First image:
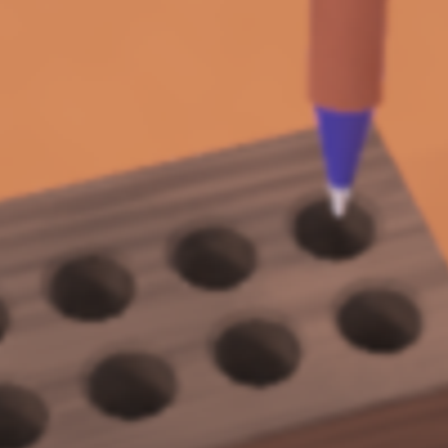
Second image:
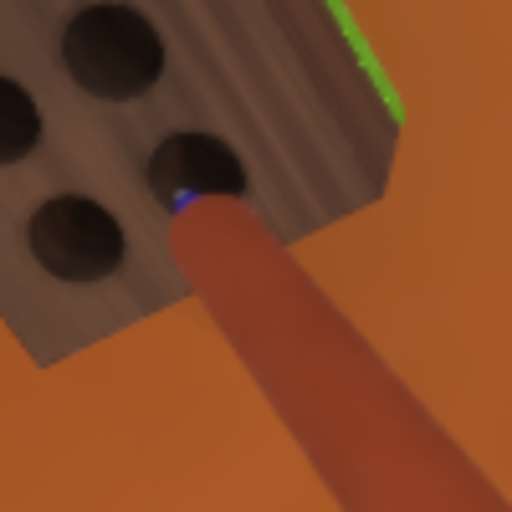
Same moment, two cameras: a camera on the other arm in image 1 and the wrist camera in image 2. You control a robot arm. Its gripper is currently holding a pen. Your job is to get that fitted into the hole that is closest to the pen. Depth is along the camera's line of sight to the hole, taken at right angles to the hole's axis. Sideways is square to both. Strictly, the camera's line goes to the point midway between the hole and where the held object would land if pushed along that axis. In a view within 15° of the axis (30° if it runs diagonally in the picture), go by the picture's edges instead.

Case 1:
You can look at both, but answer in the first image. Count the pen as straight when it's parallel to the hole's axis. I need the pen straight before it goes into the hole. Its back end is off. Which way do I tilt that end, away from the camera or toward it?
Toward the camera.
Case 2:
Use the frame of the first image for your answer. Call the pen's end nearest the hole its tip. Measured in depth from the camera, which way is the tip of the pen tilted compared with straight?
Toward the camera
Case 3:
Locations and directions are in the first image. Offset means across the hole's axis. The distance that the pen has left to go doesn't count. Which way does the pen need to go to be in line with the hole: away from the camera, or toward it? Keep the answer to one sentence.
It needs to go away from the camera.
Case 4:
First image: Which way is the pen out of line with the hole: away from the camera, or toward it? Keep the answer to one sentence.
It is out of line toward the camera.
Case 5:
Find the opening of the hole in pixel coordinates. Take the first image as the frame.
[335, 224]
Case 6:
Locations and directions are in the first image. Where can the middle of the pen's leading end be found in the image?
[339, 213]
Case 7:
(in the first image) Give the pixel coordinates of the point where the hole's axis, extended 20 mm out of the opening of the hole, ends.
[341, 114]
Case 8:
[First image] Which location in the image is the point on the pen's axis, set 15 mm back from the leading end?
[344, 103]
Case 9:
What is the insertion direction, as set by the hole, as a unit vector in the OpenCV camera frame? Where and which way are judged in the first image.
[-0.09, 0.57, 0.81]
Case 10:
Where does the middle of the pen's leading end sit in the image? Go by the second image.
[181, 195]
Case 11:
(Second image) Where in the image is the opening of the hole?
[194, 181]
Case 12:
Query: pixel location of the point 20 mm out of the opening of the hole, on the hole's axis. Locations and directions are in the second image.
[156, 248]
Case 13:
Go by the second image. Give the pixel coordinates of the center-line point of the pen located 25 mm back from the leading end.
[236, 265]
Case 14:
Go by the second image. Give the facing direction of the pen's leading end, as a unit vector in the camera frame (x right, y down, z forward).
[-0.44, -0.36, 0.82]
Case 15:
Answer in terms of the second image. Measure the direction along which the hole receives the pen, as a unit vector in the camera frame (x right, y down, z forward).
[-0.04, -0.44, 0.90]
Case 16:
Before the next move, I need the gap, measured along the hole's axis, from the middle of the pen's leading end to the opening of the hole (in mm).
3.0
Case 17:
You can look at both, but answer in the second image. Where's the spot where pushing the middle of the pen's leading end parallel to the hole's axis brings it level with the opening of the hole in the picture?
[186, 185]
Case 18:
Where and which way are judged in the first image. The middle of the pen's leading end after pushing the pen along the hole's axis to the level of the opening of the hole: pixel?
[338, 229]
